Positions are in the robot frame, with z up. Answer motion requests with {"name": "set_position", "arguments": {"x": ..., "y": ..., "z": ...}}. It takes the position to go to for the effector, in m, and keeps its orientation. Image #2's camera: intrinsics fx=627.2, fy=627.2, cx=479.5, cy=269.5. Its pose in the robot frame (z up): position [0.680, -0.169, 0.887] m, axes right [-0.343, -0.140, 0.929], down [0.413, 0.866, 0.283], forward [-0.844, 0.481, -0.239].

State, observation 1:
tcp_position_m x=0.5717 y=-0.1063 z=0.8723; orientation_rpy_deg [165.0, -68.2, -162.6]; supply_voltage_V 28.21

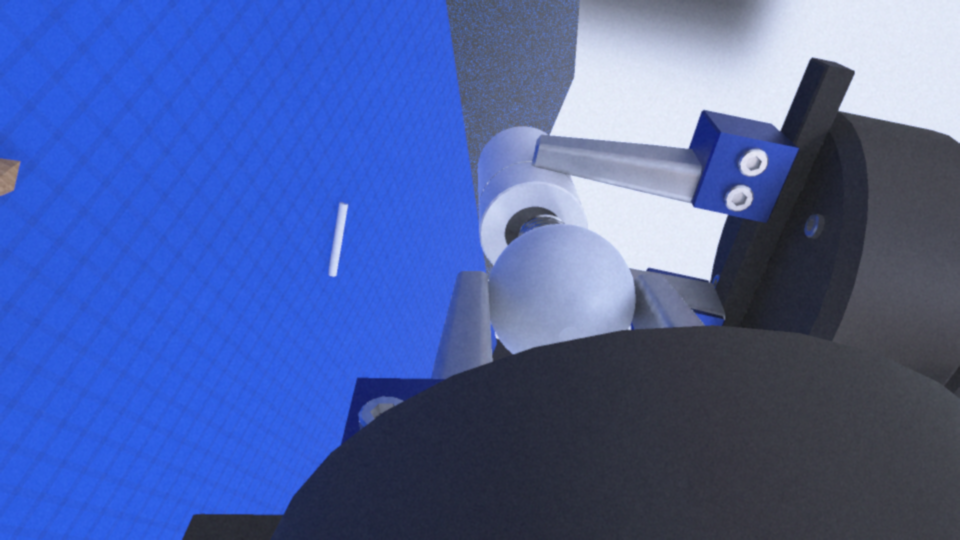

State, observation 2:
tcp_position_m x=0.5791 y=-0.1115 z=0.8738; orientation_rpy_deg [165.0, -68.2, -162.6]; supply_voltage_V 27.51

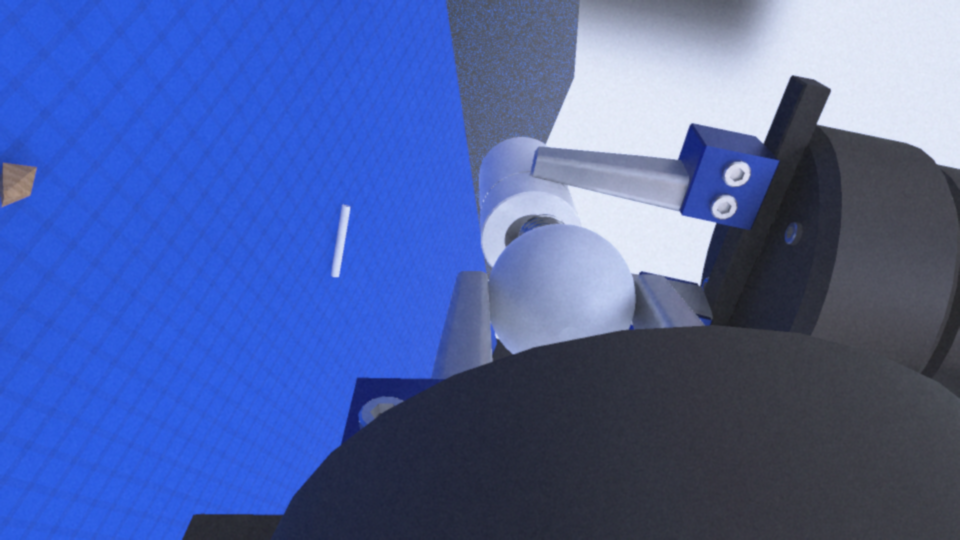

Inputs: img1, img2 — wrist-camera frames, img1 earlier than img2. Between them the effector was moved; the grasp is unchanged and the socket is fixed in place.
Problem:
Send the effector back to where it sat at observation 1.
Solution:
{"name": "set_position", "arguments": {"x": 0.5717, "y": -0.1063, "z": 0.8723}}
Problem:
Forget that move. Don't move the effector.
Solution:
{"name": "set_position", "arguments": {"x": 0.5791, "y": -0.1115, "z": 0.8738}}
